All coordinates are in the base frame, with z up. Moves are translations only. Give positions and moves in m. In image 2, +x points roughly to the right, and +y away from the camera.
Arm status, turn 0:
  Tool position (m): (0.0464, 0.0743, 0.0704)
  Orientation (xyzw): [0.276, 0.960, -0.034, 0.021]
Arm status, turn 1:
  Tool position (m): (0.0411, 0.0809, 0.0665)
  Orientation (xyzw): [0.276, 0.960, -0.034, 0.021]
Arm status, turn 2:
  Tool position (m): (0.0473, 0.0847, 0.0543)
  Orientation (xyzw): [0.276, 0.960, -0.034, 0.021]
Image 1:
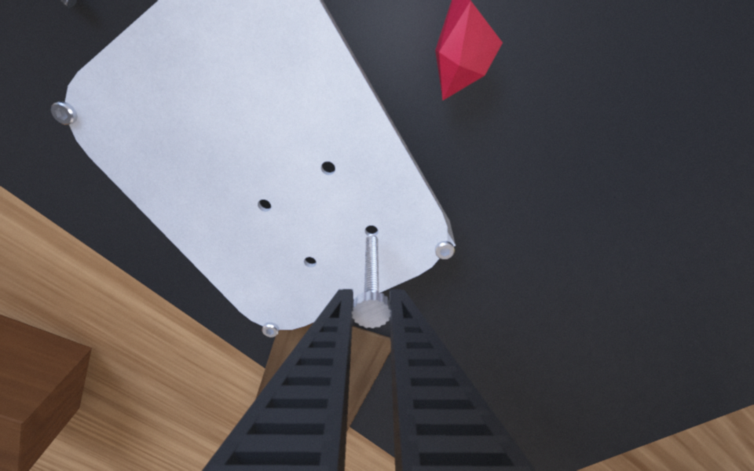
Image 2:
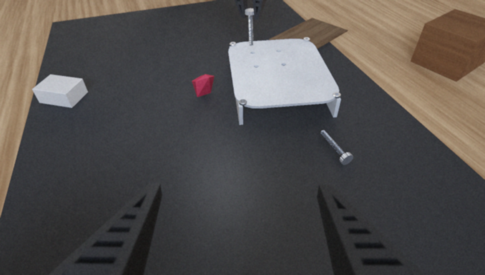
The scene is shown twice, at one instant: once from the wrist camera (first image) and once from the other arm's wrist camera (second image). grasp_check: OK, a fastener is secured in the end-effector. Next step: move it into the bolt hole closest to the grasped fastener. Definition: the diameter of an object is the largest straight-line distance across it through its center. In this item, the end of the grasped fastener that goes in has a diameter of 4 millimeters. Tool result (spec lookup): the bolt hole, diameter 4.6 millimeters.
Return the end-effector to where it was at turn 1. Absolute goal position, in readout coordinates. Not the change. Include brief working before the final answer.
Now at (0.0473, 0.0847, 0.0543)
Move by (-0.0062, -0.0038, 0.0122)
x: 0.0473 - 0.0062 = 0.0411
y: 0.0847 - 0.0038 = 0.0809
z: 0.0543 + 0.0122 = 0.0665
Answer: (0.0411, 0.0809, 0.0665)
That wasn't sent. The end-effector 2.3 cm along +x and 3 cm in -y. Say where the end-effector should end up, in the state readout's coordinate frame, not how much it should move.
(0.0703, 0.0547, 0.0543)
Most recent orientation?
[0.276, 0.960, -0.034, 0.021]
